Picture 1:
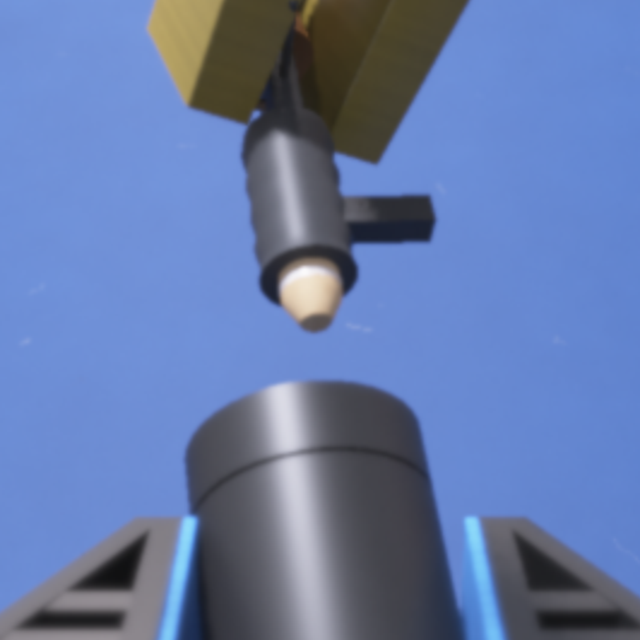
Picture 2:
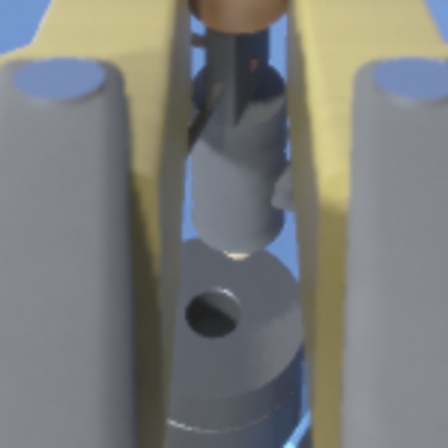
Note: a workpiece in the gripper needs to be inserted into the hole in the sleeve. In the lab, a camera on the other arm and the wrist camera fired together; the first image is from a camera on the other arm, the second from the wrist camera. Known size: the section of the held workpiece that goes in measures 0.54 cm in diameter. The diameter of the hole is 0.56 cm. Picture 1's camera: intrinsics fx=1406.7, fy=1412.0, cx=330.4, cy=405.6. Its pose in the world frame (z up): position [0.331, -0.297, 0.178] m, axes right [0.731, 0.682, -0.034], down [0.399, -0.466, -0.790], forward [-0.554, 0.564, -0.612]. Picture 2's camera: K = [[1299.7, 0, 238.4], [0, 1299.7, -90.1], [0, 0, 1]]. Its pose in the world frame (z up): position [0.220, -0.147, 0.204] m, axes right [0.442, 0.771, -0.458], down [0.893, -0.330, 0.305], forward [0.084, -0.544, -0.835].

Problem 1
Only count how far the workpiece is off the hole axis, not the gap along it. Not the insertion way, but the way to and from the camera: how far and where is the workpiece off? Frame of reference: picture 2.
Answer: 1 mm too close to the camera
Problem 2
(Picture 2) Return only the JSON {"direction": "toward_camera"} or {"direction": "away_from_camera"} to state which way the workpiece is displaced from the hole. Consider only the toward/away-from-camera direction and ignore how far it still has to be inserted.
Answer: {"direction": "toward_camera"}
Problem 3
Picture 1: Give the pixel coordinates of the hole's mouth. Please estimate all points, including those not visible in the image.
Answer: [303, 450]
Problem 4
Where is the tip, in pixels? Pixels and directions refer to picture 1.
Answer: [316, 322]
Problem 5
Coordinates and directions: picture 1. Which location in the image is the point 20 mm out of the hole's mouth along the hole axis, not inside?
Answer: [275, 262]
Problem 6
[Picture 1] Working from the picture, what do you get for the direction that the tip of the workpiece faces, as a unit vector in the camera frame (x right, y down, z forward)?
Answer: [0.14, 0.82, -0.56]
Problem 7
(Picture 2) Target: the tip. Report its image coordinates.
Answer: [238, 246]
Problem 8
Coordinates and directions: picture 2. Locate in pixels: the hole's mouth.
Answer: [213, 312]
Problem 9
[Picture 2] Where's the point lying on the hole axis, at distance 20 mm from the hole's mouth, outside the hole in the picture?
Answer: [210, 192]
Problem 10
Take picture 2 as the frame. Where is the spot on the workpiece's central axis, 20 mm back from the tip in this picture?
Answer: [238, 108]
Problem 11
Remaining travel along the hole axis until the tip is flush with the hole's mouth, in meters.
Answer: 0.013 m
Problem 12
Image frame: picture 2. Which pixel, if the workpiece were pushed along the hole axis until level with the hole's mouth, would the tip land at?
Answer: [238, 322]
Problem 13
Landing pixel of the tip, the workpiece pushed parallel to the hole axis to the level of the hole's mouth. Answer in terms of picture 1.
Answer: [337, 449]
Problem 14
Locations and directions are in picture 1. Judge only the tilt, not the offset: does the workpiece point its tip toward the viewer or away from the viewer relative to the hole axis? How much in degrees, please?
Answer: 0°
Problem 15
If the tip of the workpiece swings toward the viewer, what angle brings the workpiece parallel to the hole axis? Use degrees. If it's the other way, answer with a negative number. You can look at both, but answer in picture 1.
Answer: 0
